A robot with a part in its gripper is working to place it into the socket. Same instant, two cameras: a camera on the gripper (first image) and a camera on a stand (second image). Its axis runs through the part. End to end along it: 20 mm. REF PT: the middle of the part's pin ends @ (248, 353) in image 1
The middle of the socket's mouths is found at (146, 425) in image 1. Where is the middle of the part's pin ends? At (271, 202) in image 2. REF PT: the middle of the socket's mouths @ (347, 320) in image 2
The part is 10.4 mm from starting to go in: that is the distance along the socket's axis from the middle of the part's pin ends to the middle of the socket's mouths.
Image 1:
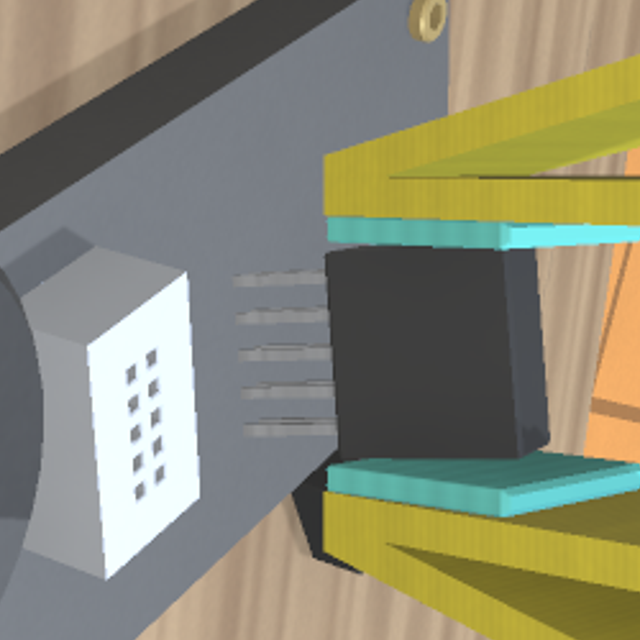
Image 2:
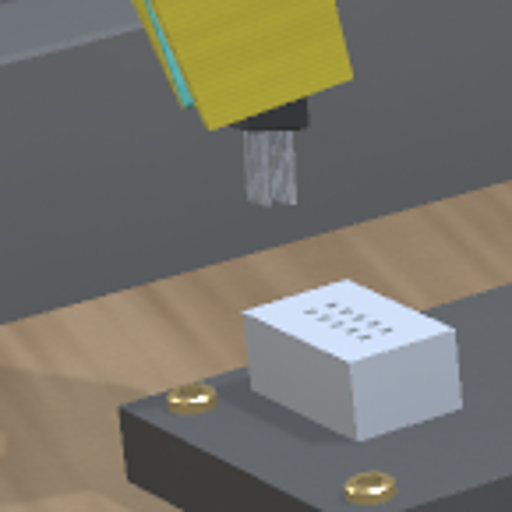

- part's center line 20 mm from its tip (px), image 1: (527, 346)
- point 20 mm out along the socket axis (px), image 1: (383, 504)
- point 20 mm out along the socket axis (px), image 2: (327, 130)
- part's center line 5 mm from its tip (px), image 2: (268, 152)
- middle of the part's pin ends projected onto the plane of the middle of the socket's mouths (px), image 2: (282, 299)
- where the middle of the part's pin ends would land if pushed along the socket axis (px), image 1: (126, 316)
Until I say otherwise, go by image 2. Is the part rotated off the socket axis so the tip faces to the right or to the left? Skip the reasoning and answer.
left
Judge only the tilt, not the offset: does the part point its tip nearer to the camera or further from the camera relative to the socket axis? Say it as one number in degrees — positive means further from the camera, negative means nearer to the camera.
-16
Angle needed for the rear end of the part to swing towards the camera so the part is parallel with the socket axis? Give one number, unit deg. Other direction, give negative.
16
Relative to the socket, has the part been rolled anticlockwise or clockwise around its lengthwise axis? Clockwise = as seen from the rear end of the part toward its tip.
clockwise
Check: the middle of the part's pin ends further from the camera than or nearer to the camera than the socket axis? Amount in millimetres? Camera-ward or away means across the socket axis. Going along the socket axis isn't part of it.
further, 8 mm
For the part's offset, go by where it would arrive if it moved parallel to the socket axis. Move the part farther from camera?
No
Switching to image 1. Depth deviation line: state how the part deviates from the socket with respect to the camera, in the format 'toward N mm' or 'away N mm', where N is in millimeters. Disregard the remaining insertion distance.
toward 7 mm
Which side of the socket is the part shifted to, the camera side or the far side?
The camera side, 7 mm.
